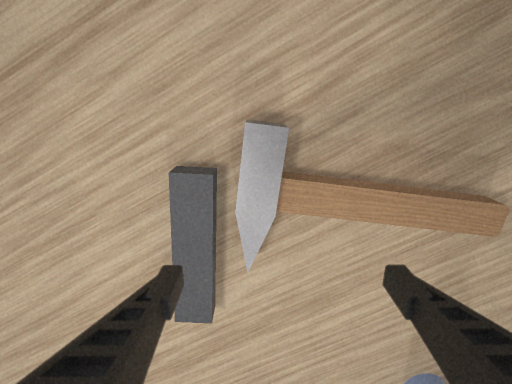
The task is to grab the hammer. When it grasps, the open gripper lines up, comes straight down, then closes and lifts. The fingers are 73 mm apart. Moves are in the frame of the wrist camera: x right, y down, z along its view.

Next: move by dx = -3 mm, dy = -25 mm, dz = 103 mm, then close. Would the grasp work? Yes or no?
No

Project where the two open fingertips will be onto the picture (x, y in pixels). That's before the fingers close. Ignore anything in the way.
(214, 199) and (315, 199)
